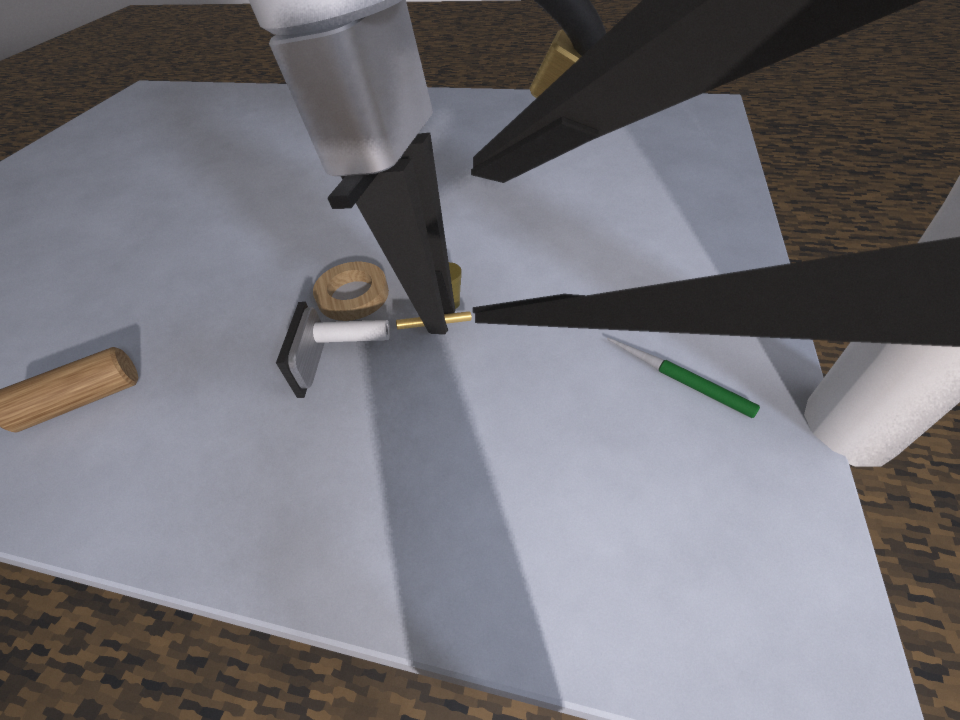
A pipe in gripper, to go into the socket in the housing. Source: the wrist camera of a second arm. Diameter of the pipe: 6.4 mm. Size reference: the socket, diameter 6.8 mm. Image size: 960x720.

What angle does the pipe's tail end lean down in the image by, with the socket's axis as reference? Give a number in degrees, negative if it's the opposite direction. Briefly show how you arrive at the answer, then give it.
Tip at (396, 324)
30 mm back along its center line: (441, 319)
If it were straight, that would be at (442, 322)
The difference has a component of 3.8 px up in the image
At about 1.53 px/mm, that's 3.8 / 1.53 = 2.5 mm
Its tail end leans asin(2.5 / 30) = 5° that way, so its tip points down in the image
So: -5
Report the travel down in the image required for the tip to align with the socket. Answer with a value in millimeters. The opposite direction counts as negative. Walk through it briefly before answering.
Tip at (396, 324), socket at (387, 329)
Gap along the axis ≈ 7.1 mm
Pushed straight in, it lands at (385, 325)
Its miss has a component of 4.9 px up in the image
Scale that way ≈ 1.53 px/mm
Offset = 4.9 / 1.53 = 3.2 mm
So: 3.2
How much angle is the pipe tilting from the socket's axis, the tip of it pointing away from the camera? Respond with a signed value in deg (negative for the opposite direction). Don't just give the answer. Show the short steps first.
If it were straight, the pipe would be seen about 77° from end-on
It's seen about 95° from end-on
Its tail end leans 95 - 77 = 18° farther from the camera, so its tip points closer to the camera
So: -18
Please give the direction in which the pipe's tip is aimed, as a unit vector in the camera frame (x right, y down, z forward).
[-0.96, 0.14, -0.25]
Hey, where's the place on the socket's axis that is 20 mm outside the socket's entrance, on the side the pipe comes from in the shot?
(417, 328)
